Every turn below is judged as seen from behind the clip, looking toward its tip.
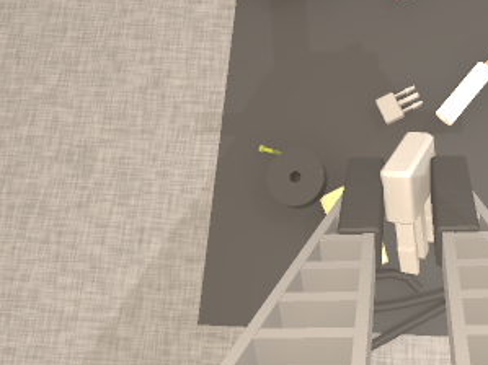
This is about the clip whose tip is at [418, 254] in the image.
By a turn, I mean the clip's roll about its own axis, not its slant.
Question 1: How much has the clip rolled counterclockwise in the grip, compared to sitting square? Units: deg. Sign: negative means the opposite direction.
-19
